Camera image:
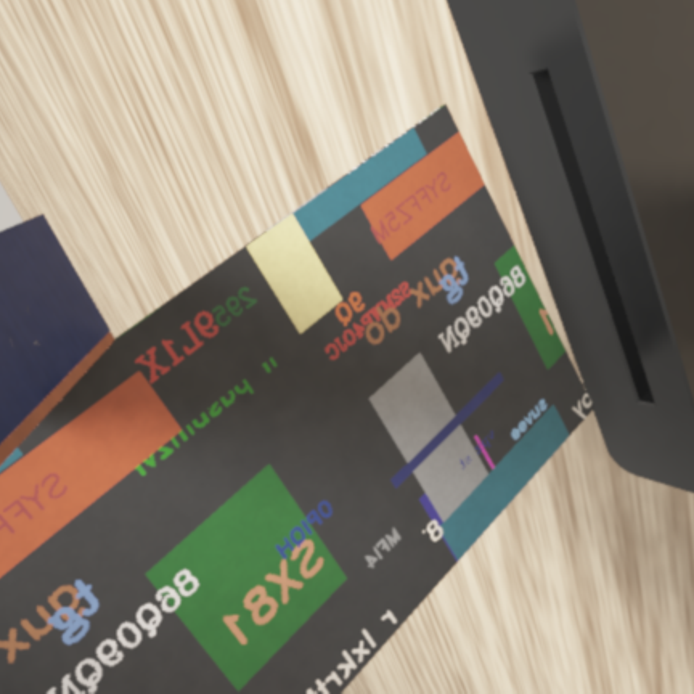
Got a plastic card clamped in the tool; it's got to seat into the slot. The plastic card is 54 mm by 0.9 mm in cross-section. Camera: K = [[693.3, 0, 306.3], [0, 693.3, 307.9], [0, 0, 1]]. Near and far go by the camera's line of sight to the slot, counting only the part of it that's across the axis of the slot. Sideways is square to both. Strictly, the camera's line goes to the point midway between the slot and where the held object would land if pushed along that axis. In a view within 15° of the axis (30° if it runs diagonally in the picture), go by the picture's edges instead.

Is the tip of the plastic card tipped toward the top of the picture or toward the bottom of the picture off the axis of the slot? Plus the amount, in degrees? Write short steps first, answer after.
Tip at (524, 266)
50 mm back along its center line: (278, 493)
If it were straight, that would be at (267, 477)
The difference has a component of 18.7 px toward the bottom of the picture
At about 8.38 px/mm, that's 18.7 / 8.38 = 2.2 mm
Its back end leans asin(2.2 / 50) = 3° that way, so its tip points toward the top of the picture
Answer: Up, 3 degrees
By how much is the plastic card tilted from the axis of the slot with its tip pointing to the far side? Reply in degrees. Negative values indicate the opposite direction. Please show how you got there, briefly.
If it were straight, the plastic card would be seen about 50° from end-on
It's seen about 52° from end-on
Its back end leans 52 - 50 = 2° to the far side, so its tip points to the near side
Answer: -2
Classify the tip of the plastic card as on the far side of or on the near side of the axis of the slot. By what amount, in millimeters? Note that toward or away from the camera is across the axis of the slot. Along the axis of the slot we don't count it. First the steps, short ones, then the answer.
Tip at (524, 266), slot at (596, 253)
Gap along the axis ≈ 8.4 mm
Pushed straight in, it lands at (557, 239)
Its miss has a component of 18.8 px to the far side
Scale that way ≈ 4.84 px/mm
Offset = 18.8 / 4.84 = 3.9 mm
Answer: Far side, 3.9 mm
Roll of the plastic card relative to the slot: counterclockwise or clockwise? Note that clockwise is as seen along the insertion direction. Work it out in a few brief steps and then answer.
Across its tip, its midline runs from (449, 112) to (589, 400)
Matched to the slot, that would run from (458, 110) to (579, 398)
So it's rolled about 4° counterclockwise
Answer: Counterclockwise
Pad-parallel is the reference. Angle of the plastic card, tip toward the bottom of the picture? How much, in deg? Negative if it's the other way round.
-5
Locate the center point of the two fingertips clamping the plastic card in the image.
(191, 555)
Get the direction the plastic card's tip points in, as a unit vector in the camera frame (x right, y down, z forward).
[0.72, -0.57, 0.39]
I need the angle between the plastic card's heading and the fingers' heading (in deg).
55 degrees
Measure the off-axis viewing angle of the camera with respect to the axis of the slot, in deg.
46 degrees
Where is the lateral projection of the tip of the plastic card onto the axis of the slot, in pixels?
(563, 282)
